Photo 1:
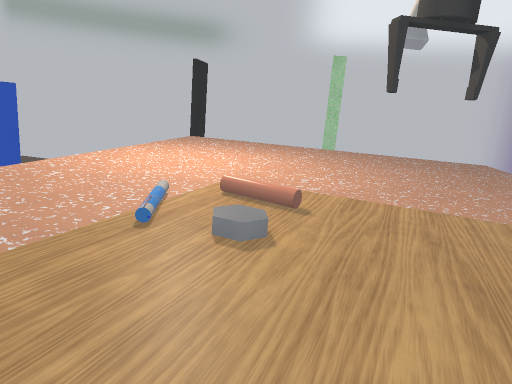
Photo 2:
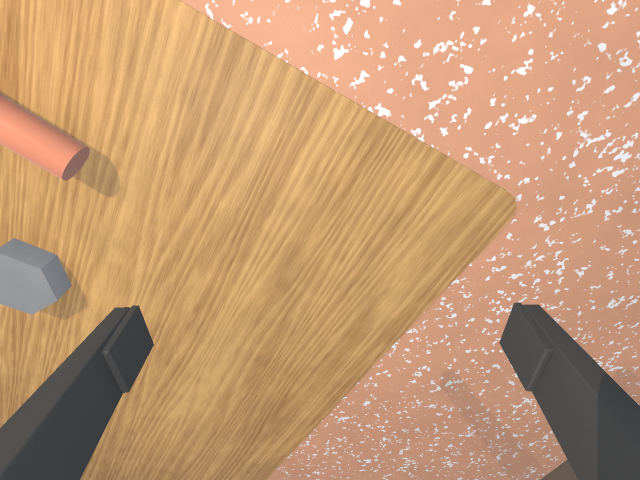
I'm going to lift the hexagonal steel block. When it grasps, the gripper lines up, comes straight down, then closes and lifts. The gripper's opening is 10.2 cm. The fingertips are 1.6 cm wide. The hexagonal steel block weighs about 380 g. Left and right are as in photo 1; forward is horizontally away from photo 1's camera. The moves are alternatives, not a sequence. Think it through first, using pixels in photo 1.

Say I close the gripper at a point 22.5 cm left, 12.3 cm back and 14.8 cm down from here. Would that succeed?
Open fingertips: (192, 221) and (291, 225)
Their height above the table: 0.8 cm
Way in: clear.
The fingers overlap it by 1.1 cm from their tips.
Width at the pads: 5.4 cm
Once gripped, the pads press on it head-on.
Weight: about 380 g
Center of mass: (239, 221), 0.1 cm horizontally from the middle of where it's gripped
The pads can hold that.
Answer: Yes.

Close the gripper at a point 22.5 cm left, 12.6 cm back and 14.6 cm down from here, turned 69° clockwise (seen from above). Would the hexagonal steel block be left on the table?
Open fingertips: (224, 208) and (267, 240)
Their height above the table: 1.0 cm
Way in: clear.
The fingers overlap it by 0.9 cm from their tips.
Width at the pads: 5.6 cm
Once gripped, the pads press on it about 5° from head-on.
Weight: about 380 g
Center of mass: (239, 221), 0.2 cm horizontally from the middle of where it's gripped
The pads can hold that.
Answer: No

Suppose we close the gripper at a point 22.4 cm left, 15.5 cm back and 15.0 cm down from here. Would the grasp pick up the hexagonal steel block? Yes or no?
Open fingertips: (188, 233) and (296, 238)
Their height above the table: 0.6 cm
Way in: clear.
The fingers overlap it by 1.3 cm from their tips.
They meet a corner or a slope.
That's too steep for friction to hold.
Answer: No

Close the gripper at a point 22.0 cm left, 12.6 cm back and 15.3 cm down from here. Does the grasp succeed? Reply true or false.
Open fingertips: (197, 227) and (296, 231)
Their height above the table: 0.3 cm
Way in: clear.
The fingers overlap it by 1.6 cm from their tips.
Width at the pads: 5.4 cm
Once gripped, the pads press on it head-on.
Weight: about 380 g
Center of mass: (239, 221), 0.4 cm horizontally from the middle of where it's gripped
The pads can hold that.
Answer: true

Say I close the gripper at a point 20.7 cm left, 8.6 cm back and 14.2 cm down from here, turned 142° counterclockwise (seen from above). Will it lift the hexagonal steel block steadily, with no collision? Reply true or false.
Open fingertips: (223, 200) and (302, 219)
Their height above the table: 1.4 cm
Way in: clear.
Between the pads: nothing. They close 0.6 cm to the side of it.
Answer: false
